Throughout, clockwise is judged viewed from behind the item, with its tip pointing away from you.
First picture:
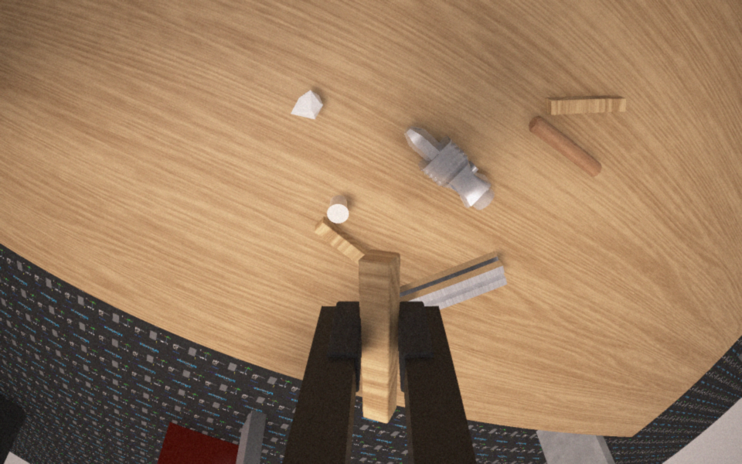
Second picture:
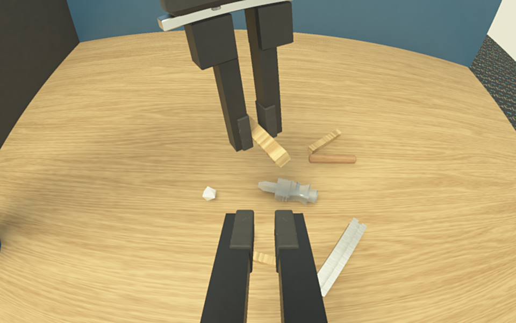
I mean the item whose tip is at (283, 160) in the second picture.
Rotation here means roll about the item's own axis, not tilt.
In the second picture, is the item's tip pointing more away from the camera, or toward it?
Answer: Toward

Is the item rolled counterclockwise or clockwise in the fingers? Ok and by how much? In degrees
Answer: Clockwise, 22 degrees
